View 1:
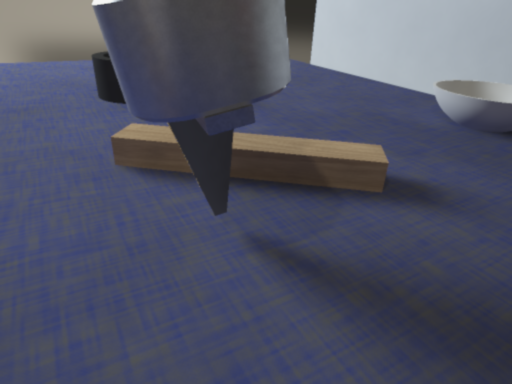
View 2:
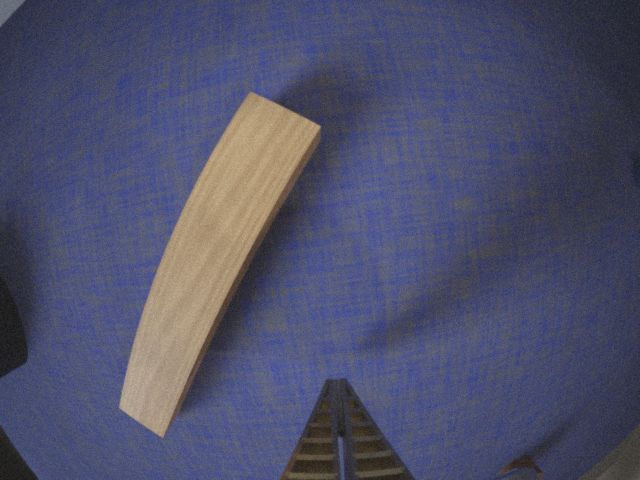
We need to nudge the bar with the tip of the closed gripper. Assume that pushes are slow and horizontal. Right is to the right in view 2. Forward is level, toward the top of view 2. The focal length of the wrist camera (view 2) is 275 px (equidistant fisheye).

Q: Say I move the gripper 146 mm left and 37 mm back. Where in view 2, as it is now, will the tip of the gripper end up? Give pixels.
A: (116, 400)

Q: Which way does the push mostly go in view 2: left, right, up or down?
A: left

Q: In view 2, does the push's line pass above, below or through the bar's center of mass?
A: Below it

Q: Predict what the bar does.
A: It slides, and turns clockwise by about 15° (seen from above).
